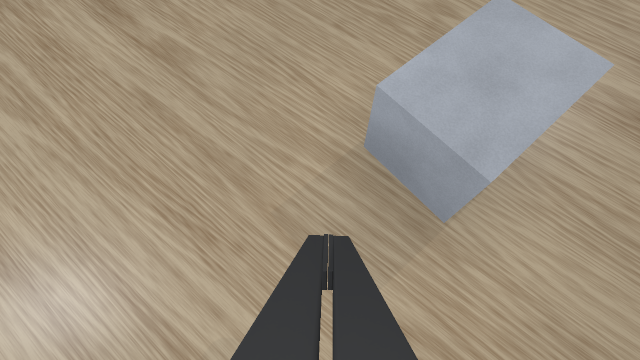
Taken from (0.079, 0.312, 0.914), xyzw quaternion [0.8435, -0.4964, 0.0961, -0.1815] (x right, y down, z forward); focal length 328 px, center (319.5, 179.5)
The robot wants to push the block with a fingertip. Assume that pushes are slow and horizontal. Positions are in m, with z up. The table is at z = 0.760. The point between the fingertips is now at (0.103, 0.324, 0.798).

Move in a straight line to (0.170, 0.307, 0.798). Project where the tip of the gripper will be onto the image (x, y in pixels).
(442, 122)

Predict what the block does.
It slides along with almost no turn.
